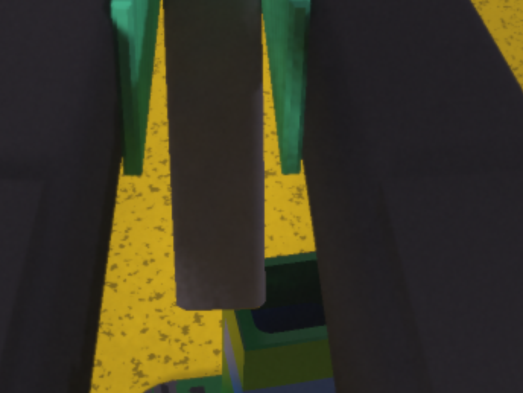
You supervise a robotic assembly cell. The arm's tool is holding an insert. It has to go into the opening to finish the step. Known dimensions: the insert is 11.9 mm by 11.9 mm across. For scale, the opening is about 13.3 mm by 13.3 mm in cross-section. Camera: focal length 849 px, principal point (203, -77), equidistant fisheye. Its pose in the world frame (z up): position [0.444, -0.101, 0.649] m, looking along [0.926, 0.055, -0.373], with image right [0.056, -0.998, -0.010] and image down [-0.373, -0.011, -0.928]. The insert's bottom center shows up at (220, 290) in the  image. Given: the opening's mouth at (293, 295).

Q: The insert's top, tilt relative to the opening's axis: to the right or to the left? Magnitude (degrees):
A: left, 2 deg
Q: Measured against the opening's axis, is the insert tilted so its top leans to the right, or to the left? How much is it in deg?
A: left, 2 deg
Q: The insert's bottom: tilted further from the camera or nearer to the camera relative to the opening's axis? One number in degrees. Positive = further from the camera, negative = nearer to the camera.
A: -15
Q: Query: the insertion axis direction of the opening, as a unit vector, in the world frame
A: [0.00, 0.00, -1.00]
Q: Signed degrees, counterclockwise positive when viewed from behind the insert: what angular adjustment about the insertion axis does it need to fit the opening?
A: +9
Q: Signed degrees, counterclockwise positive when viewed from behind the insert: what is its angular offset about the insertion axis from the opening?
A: -9
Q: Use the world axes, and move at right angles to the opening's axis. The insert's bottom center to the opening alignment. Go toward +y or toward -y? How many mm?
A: -y, 10 mm
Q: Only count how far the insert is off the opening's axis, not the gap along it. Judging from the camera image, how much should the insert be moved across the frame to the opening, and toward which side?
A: 10 mm toward the right
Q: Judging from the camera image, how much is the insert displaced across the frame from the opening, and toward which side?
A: 10 mm toward the left
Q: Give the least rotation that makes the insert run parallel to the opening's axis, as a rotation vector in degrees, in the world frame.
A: [2, -16, 0]
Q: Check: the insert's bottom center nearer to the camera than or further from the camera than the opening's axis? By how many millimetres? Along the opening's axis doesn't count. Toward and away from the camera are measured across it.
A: nearer, 3 mm
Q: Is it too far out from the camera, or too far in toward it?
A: Too far in toward the camera, 3 mm.
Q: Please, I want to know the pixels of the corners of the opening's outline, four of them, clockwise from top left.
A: (239, 269), (326, 257), (350, 320), (257, 335)
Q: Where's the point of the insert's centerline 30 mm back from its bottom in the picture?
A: (214, 88)
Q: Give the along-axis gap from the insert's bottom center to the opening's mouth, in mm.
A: 3 mm
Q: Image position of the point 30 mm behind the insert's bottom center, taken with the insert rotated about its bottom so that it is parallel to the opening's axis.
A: (220, 117)
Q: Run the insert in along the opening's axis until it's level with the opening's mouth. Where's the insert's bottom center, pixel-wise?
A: (220, 305)
